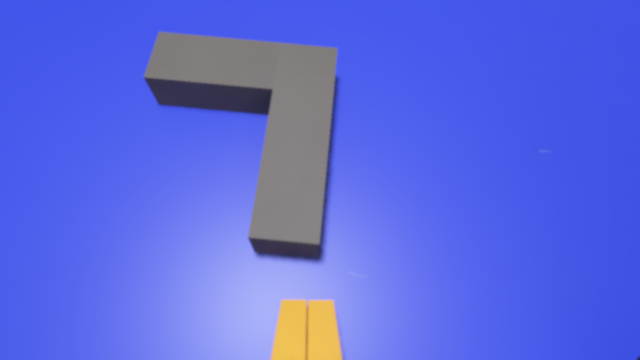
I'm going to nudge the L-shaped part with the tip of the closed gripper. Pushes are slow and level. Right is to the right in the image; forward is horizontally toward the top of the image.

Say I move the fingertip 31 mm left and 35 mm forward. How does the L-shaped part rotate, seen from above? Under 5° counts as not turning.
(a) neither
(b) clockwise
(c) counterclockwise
b

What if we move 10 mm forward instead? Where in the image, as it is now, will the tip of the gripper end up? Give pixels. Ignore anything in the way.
(307, 278)
